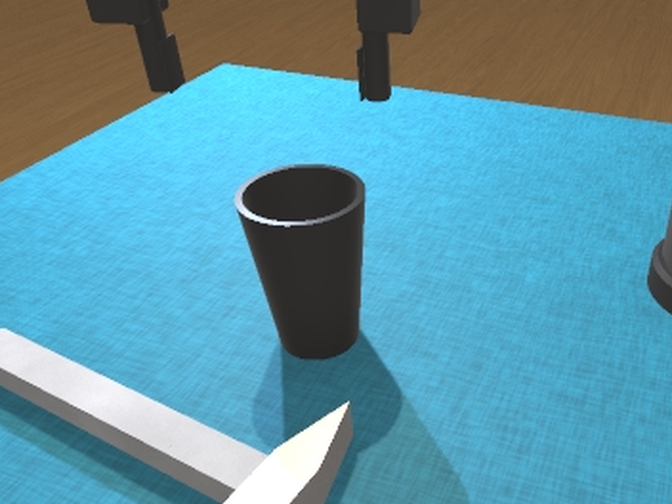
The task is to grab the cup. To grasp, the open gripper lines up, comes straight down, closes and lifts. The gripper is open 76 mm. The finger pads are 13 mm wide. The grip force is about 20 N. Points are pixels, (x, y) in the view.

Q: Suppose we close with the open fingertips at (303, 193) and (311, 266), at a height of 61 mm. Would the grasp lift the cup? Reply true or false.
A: false
